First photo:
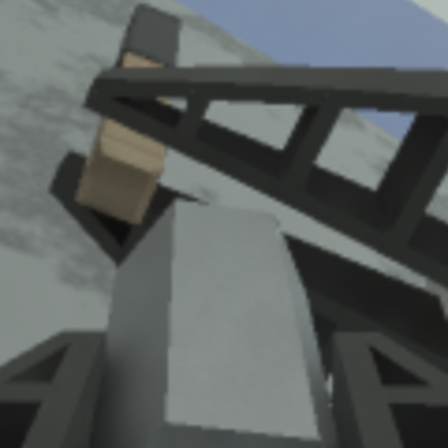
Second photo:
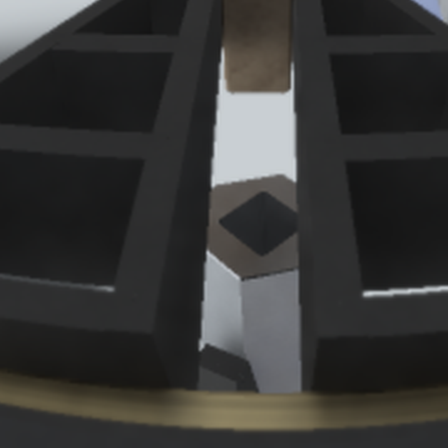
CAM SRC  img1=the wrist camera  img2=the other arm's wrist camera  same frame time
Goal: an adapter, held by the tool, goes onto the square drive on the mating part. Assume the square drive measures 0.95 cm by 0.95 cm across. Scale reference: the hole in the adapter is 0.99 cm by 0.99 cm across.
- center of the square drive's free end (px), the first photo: (118, 186)
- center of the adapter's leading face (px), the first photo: (211, 281)
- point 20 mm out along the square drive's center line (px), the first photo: (106, 247)
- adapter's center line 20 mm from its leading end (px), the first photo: (215, 369)
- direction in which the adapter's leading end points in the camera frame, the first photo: [-0.03, -0.52, 0.85]
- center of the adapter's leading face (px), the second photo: (263, 222)
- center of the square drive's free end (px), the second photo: (258, 79)
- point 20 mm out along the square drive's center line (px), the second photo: (260, 176)
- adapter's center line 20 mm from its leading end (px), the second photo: (264, 298)
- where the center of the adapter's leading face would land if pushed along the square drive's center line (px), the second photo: (261, 137)
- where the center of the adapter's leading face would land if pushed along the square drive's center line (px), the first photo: (209, 227)
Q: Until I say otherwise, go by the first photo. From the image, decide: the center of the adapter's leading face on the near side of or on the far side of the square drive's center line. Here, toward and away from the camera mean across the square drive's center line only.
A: far side
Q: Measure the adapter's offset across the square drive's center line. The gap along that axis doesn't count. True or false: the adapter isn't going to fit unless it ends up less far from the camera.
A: True
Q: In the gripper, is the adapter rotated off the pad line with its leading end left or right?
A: left
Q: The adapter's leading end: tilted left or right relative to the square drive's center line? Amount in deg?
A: 0.0°
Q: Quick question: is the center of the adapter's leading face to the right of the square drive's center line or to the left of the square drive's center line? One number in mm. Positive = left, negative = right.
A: -12.5
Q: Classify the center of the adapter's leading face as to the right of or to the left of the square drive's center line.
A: right
